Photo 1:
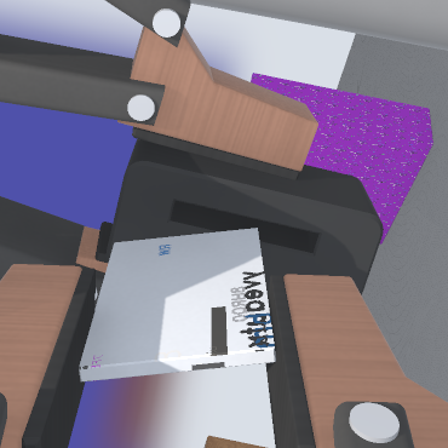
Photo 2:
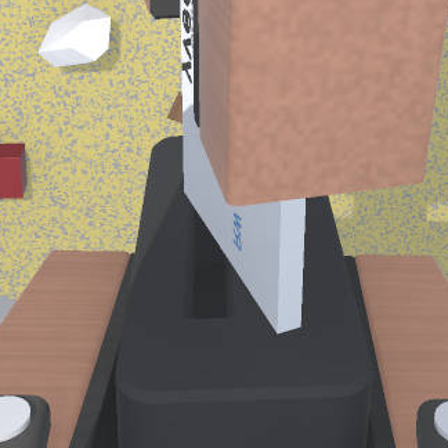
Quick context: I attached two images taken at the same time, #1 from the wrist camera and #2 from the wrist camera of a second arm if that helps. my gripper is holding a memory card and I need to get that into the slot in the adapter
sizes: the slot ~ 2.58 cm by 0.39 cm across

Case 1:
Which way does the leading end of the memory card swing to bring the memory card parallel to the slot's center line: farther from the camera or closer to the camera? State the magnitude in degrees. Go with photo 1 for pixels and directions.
0.3° closer
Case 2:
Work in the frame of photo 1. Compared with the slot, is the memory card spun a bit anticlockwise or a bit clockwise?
anticlockwise
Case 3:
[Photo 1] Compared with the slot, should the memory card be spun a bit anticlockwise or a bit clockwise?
clockwise
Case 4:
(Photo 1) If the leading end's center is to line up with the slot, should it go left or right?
right
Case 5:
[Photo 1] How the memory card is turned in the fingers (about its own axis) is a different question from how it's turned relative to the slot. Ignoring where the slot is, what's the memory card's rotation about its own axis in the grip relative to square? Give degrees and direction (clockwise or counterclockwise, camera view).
9.0° counterclockwise
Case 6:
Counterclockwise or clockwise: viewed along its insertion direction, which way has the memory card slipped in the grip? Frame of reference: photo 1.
It has slipped counterclockwise in the grip.
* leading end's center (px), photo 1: (186, 240)
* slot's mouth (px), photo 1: (244, 228)
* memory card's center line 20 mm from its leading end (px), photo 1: (181, 309)
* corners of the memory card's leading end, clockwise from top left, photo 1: (114, 242), (257, 227), (258, 238), (116, 253)
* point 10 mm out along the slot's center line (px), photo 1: (247, 257)
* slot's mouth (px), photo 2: (209, 234)
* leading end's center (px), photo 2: (234, 251)
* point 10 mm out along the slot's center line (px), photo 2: (210, 151)
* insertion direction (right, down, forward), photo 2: [-0.03, 0.94, 0.33]
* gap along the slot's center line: 4.5 mm
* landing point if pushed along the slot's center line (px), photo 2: (233, 291)
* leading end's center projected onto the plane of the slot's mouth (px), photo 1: (188, 227)
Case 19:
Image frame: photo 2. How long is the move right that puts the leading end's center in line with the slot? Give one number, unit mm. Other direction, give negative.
-2.5
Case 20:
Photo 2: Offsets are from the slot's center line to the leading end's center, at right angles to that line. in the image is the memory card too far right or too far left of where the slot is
too far right
